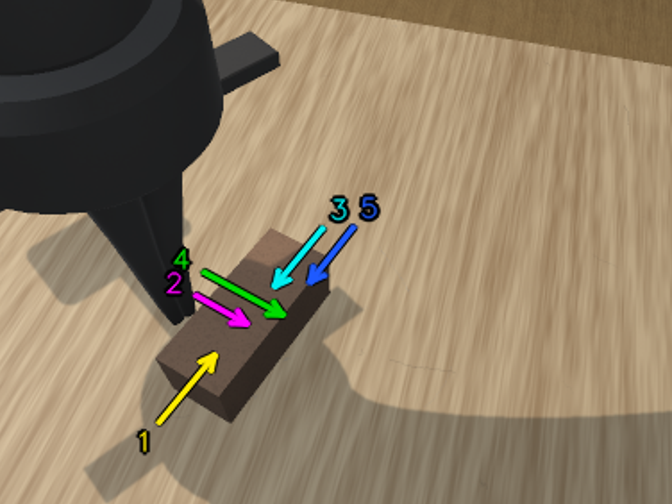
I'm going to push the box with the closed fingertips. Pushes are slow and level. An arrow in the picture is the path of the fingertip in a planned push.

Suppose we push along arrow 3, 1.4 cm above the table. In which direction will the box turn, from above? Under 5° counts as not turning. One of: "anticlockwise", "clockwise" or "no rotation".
no rotation
